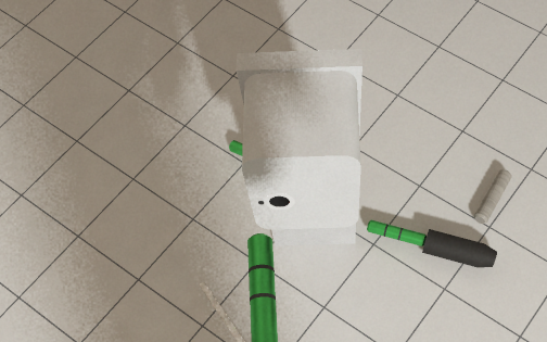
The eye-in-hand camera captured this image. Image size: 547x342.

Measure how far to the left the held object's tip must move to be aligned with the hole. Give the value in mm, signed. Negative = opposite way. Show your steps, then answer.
Tip at [259, 237], hole at [279, 201]
Gap along the axis ≈ 40.0 mm
Pushed straight in, it lands at [262, 108]
Its miss has a component of 18.0 px to the left
Scale that way ≈ 3.21 px/mm
Offset = 18.0 / 3.21 = 5.6 mm
So: -5.6
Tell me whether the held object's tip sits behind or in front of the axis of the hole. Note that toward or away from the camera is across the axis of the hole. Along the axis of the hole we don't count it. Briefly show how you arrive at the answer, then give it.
Tip at [259, 237], hole at [279, 201]
Gap along the axis ≈ 40.0 mm
Pushed straight in, it lands at [262, 108]
Its miss has a component of 91.0 px toward the viewer
Scale that way ≈ 1.92 px/mm
Offset = 91.0 / 1.92 = 47.4 mm
So: in front
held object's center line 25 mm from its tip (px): [264, 330]
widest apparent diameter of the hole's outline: 20 px
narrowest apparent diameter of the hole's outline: 11 px
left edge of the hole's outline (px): [269, 201]
